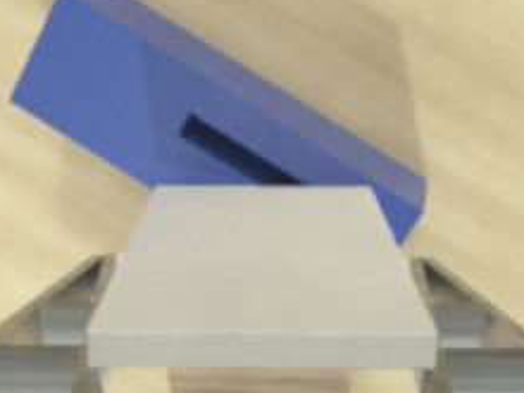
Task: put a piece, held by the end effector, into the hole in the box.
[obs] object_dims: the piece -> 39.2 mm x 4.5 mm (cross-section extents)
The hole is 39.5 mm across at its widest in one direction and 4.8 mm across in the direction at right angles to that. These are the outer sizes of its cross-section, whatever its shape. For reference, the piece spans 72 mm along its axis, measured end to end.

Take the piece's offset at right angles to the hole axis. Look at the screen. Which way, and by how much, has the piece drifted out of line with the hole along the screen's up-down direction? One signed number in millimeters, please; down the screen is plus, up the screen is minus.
+2.6 mm

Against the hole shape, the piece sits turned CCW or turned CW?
CCW

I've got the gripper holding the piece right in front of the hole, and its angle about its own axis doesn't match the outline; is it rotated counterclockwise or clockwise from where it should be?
It's rotated 30° counterclockwise from where it should be.

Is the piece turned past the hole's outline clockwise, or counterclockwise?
counterclockwise

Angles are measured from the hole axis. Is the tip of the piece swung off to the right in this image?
No.

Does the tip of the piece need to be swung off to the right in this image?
Yes.

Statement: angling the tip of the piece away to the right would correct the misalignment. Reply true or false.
true

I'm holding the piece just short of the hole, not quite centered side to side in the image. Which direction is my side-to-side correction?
Rightward.

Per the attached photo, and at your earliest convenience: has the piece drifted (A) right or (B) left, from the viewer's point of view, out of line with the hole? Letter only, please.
B

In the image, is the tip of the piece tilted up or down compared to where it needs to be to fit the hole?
up

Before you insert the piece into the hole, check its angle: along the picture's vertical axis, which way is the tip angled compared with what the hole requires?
Up

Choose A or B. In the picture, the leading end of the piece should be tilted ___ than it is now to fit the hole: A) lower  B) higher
A
